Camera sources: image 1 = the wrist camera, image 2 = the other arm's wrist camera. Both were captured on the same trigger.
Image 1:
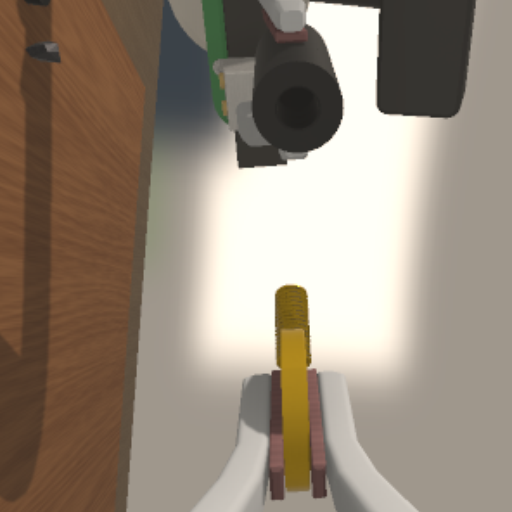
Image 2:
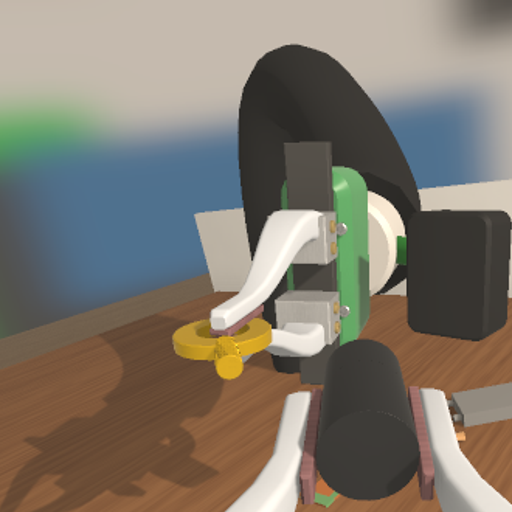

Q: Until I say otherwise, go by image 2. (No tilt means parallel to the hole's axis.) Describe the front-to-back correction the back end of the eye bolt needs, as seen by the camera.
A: Leaning toward the camera
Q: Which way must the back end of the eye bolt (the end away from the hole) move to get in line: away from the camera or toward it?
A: Toward it
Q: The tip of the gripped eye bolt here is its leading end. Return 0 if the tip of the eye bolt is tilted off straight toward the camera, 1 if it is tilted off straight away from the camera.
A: 0
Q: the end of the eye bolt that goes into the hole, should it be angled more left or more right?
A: left
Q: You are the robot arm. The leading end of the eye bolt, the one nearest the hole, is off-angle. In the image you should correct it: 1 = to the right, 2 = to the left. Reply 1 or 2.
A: 2
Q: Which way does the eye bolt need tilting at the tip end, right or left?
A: Left
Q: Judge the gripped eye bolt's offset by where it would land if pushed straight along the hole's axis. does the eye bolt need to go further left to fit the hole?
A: no
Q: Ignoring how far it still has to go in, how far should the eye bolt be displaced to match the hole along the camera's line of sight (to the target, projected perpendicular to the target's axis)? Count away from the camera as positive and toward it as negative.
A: -10.8 mm
